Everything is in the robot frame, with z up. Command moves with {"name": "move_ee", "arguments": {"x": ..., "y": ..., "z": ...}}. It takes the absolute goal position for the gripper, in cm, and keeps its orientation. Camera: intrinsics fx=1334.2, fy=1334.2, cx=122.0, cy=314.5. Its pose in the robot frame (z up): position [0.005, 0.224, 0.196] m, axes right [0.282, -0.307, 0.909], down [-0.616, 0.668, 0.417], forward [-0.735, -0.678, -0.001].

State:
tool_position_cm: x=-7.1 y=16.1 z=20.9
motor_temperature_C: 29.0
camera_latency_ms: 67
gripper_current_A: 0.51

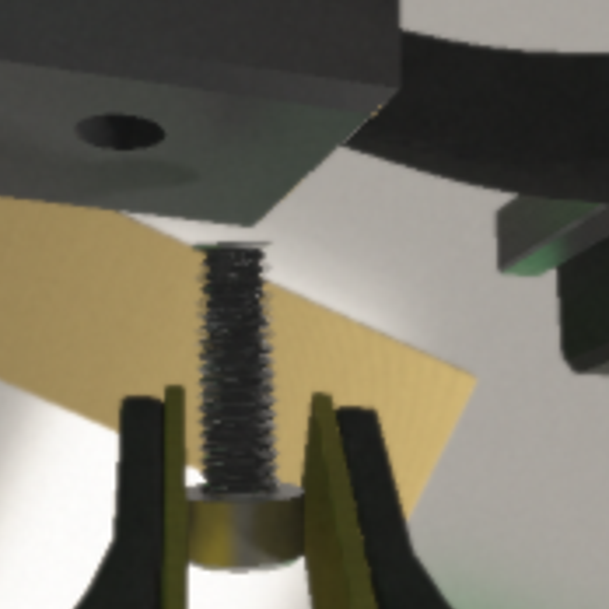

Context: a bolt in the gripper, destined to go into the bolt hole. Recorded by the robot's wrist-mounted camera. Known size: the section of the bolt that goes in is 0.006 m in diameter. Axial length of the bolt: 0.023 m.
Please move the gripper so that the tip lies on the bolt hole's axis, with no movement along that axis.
{"name": "move_ee", "arguments": {"x": -6.7, "y": 16.7, "z": 20.0}}

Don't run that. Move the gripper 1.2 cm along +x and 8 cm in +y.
{"name": "move_ee", "arguments": {"x": -5.9, "y": 24.1, "z": 20.9}}
